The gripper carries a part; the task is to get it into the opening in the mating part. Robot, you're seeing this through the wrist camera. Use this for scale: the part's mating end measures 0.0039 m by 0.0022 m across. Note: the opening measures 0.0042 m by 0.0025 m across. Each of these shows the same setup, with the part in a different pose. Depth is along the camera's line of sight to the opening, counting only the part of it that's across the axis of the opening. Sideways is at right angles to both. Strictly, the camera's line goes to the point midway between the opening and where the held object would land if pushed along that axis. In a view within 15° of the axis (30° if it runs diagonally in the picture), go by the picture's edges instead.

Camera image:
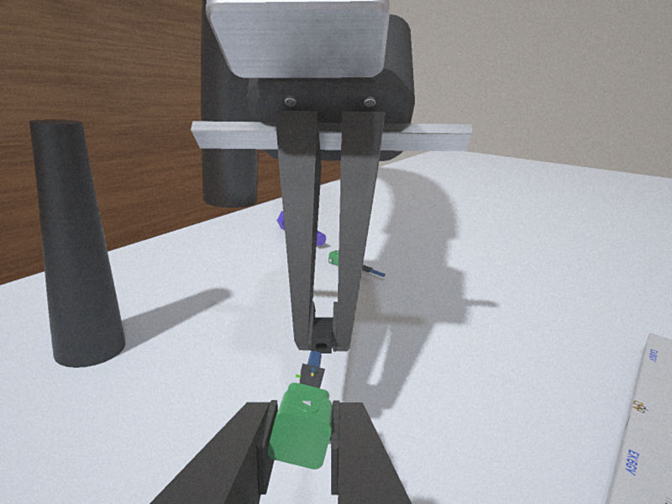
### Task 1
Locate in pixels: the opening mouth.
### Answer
(321, 346)
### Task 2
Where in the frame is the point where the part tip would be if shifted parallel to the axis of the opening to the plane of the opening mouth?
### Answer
(318, 337)

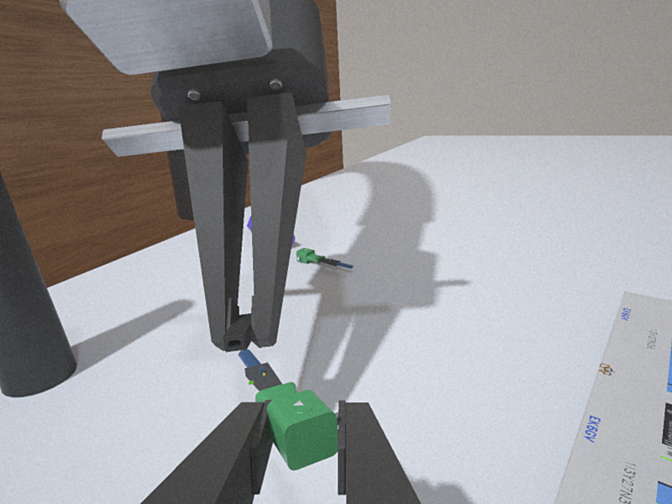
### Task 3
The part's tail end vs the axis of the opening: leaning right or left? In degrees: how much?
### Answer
22° right
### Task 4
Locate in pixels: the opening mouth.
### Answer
(234, 343)
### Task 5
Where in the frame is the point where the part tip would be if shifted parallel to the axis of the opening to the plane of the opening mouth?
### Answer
(251, 340)

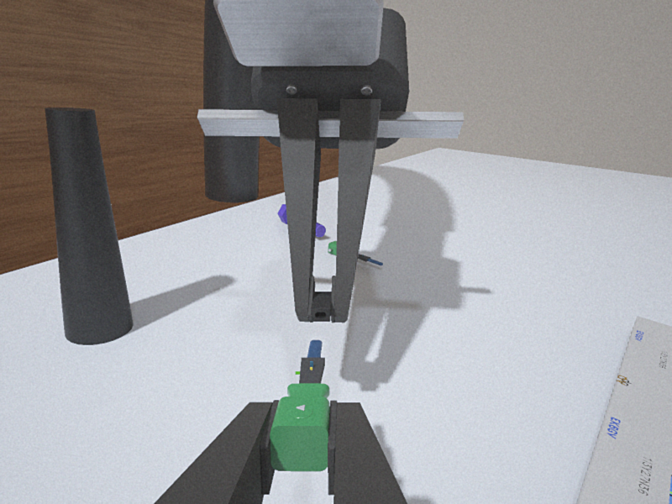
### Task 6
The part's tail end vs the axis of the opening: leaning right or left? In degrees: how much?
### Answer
0°
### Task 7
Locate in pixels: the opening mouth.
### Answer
(320, 315)
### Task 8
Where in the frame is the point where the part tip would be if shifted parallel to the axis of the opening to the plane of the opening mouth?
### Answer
(320, 315)

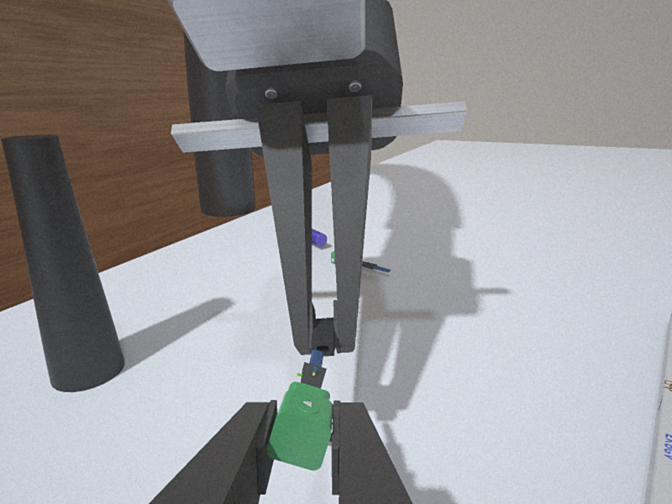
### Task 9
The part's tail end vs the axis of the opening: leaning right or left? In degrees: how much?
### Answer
1° left
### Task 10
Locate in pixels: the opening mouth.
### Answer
(322, 349)
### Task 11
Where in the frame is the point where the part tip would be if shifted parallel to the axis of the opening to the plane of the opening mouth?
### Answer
(318, 348)

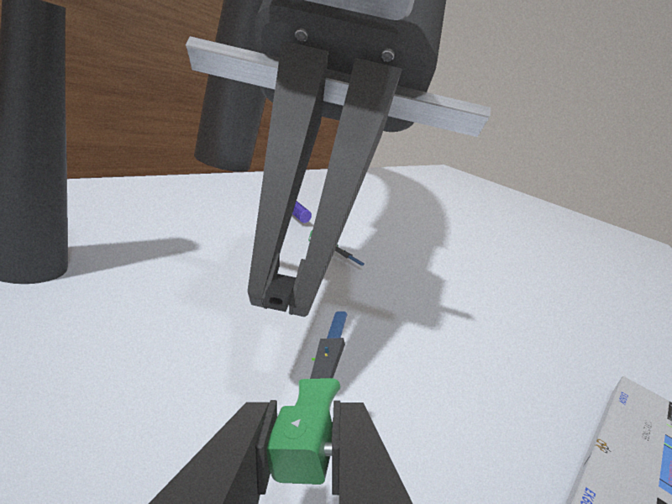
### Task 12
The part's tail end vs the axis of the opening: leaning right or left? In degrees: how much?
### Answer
5° left
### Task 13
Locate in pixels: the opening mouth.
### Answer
(275, 301)
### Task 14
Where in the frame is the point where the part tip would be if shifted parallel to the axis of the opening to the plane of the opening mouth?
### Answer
(341, 313)

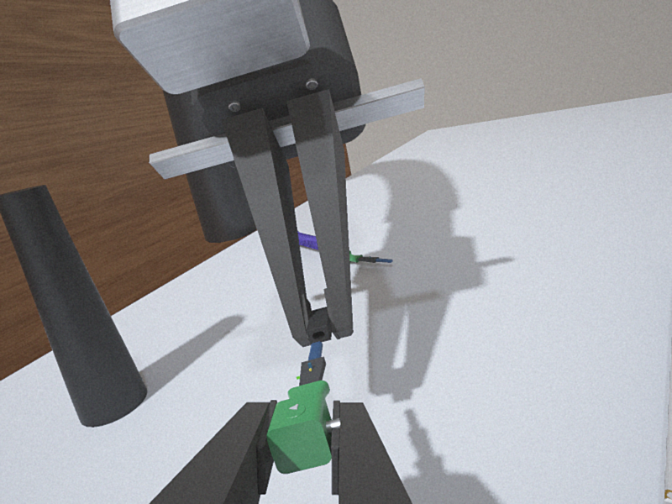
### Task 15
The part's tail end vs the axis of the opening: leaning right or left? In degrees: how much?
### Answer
0°
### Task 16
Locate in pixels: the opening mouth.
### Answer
(318, 335)
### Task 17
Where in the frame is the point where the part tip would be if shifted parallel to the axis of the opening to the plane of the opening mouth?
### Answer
(318, 335)

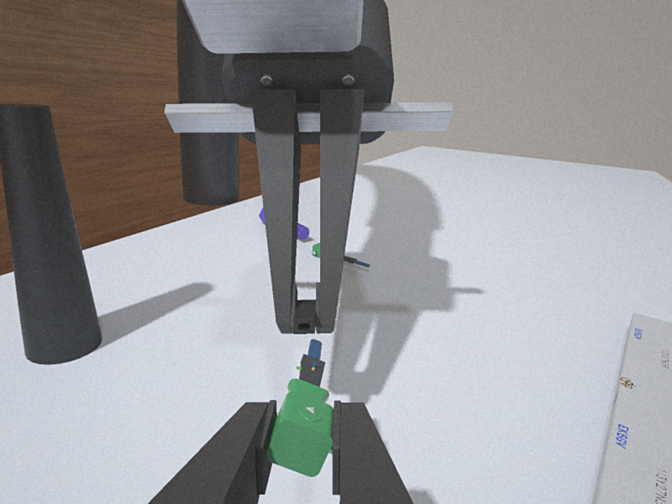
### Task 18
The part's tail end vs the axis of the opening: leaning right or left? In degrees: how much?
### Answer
2° left
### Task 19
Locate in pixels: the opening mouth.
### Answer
(304, 326)
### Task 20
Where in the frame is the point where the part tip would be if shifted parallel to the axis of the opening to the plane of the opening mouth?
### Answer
(316, 330)
